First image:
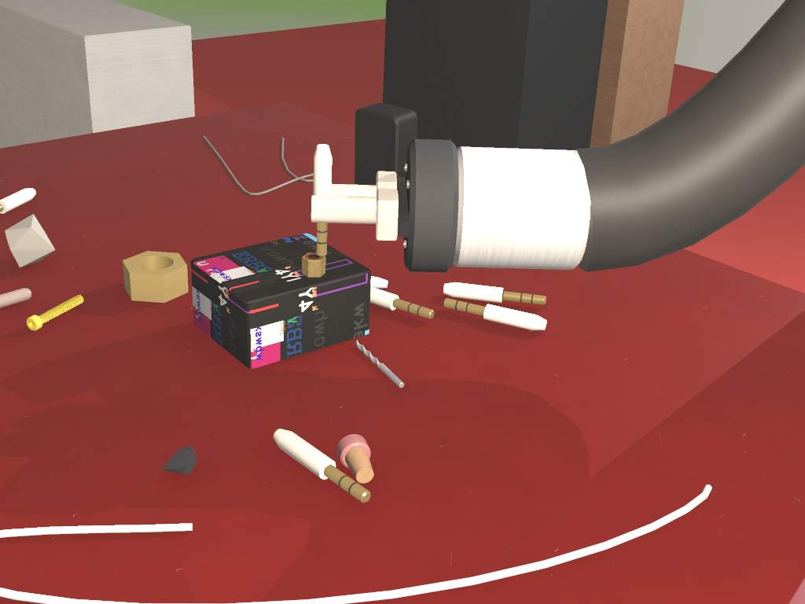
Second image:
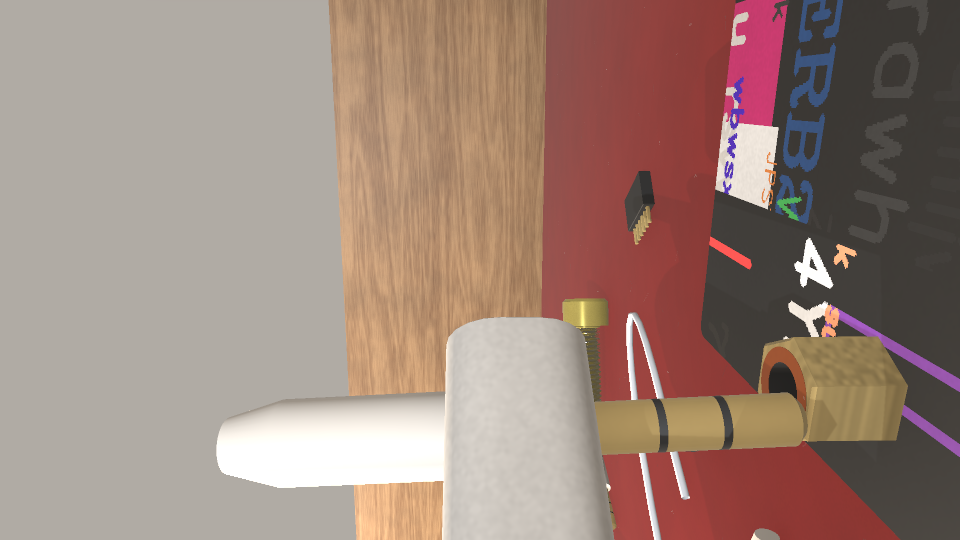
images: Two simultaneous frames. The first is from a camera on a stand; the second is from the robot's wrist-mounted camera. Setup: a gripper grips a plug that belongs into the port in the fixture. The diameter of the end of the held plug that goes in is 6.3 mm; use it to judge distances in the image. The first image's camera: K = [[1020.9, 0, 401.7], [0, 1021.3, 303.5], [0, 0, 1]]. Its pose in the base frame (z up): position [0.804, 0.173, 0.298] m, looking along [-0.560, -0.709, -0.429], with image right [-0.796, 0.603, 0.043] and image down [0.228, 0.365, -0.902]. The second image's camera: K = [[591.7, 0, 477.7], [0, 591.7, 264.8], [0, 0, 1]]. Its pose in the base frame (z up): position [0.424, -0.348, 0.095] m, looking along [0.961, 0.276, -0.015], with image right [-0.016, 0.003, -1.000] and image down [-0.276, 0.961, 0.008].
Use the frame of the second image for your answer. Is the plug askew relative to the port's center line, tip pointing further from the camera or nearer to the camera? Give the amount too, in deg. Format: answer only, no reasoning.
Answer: 4 degrees nearer
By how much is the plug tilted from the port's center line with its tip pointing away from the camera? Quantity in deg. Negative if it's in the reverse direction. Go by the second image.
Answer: -4
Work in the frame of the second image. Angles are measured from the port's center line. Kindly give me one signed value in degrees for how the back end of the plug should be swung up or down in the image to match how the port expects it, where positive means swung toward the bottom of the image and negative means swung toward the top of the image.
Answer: -2°
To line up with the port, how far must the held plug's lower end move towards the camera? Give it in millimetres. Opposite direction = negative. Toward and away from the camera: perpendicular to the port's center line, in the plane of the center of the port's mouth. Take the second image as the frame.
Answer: -3.5
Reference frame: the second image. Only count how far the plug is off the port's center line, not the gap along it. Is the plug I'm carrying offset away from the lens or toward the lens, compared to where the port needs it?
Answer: It's offset toward the lens.
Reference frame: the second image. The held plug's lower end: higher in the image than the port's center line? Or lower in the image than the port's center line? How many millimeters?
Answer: 3.6 mm lower
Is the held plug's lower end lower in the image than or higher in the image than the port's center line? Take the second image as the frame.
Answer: lower
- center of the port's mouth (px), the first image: (313, 256)
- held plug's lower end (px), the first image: (321, 255)
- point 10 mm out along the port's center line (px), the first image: (313, 241)
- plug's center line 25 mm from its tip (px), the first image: (322, 217)
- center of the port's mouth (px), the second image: (782, 389)
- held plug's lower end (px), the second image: (798, 418)
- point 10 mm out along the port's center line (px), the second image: (705, 390)
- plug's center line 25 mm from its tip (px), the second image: (591, 428)
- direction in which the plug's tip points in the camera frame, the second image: [1.00, -0.06, -0.04]
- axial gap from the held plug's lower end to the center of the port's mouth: 0.3 mm
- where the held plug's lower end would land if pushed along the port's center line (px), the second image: (801, 418)
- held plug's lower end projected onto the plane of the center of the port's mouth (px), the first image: (321, 255)
